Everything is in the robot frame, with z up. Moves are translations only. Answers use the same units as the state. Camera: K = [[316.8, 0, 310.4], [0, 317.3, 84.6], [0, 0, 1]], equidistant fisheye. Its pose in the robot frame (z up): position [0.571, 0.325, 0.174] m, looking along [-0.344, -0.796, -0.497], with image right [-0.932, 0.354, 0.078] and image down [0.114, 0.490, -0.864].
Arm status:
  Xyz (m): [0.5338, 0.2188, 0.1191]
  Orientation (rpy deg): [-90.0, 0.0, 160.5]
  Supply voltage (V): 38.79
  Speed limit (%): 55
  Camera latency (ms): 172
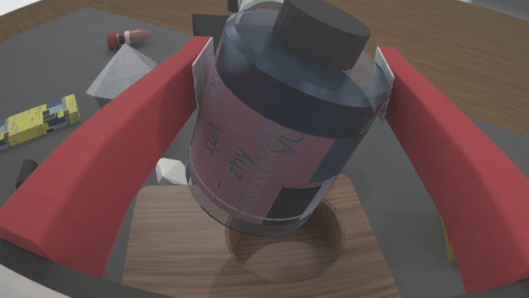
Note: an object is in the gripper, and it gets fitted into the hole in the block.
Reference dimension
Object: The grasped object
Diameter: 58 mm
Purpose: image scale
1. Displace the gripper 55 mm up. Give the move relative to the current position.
[0.0000, 0.0000, 0.0550]
